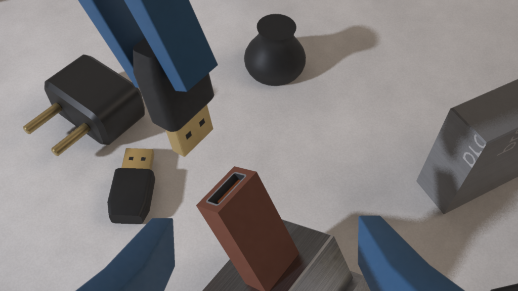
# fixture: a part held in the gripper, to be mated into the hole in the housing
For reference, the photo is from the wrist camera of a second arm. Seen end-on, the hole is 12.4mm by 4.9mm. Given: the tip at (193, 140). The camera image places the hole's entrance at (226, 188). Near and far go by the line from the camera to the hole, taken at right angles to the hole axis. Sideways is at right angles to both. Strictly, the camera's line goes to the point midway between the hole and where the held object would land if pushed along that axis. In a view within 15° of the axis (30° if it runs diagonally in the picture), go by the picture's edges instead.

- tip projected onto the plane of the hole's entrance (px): (223, 191)
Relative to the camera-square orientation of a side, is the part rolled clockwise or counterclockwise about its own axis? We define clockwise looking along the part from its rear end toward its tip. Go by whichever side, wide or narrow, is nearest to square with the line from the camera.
counterclockwise
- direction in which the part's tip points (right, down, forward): [0.11, 0.66, 0.75]
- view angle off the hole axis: 57°
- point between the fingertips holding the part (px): (175, 76)
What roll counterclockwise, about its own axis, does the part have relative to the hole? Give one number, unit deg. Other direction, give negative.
1
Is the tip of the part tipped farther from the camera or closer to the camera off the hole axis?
farther
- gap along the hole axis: 19.2 mm
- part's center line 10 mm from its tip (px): (185, 114)
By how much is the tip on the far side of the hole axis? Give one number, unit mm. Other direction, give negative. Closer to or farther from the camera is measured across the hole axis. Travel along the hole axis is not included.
-0.4
